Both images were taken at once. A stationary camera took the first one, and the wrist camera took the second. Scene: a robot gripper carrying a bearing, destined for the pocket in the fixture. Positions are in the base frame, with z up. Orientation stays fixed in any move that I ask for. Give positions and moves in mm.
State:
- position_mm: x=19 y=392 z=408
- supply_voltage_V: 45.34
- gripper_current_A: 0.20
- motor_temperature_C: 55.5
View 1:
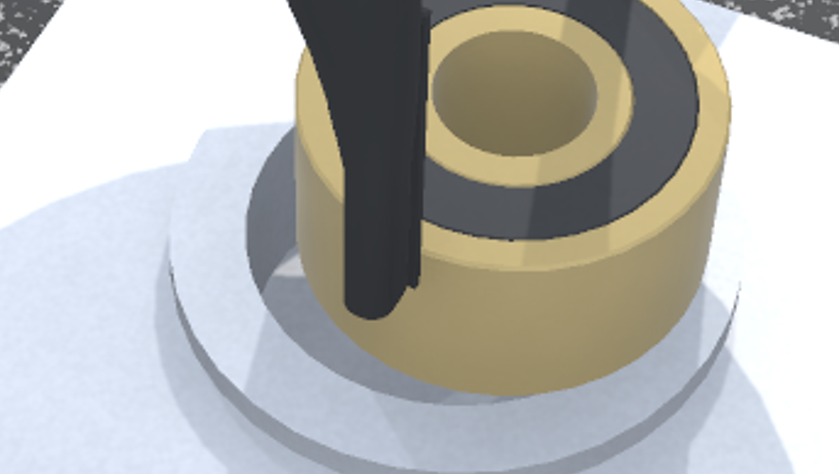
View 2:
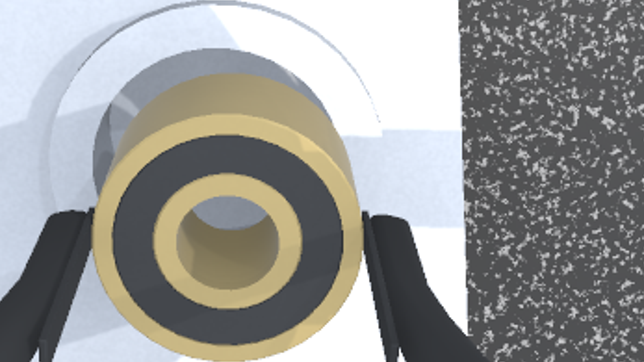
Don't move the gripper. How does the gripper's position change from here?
x=0 y=0 z=0
